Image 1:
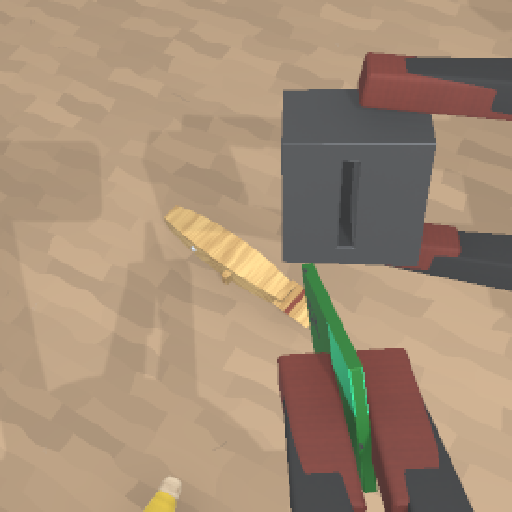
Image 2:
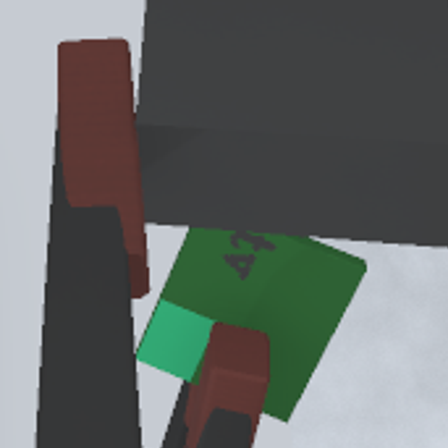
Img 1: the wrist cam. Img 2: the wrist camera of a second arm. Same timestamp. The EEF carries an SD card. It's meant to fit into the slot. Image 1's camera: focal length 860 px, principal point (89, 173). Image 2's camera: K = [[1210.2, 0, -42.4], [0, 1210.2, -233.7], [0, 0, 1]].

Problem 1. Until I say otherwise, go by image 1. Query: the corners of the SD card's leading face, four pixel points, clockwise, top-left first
(300, 264), (312, 261), (327, 370), (316, 372)

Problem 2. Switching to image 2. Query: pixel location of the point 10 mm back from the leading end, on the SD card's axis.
(259, 282)

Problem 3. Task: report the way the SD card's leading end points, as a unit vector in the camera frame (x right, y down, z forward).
[0.25, -0.89, -0.39]

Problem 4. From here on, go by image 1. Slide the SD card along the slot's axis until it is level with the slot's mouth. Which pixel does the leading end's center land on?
(313, 206)

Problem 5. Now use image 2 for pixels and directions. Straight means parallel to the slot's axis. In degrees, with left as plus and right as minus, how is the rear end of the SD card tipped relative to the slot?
+18.4°

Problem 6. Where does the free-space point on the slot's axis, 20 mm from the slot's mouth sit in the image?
(287, 231)

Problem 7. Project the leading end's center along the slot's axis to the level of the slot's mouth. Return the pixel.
(288, 88)

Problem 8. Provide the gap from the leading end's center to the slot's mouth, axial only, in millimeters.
29

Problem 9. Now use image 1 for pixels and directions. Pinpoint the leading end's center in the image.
(314, 318)

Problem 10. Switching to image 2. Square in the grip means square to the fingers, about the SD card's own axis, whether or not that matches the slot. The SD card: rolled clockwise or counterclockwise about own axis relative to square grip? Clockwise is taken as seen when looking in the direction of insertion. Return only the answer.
Counterclockwise

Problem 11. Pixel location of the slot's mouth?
(290, 130)

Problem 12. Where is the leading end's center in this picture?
(283, 231)

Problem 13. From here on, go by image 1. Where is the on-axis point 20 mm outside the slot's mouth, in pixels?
(351, 281)

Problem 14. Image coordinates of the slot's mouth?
(347, 207)

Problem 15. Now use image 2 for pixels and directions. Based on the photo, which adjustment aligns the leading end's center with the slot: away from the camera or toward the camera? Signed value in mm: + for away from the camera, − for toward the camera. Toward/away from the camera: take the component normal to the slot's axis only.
-7

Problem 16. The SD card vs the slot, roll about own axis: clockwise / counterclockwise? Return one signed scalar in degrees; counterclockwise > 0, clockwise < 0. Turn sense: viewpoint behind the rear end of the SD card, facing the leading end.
5.5

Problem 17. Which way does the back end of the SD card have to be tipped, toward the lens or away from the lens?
Away from the lens
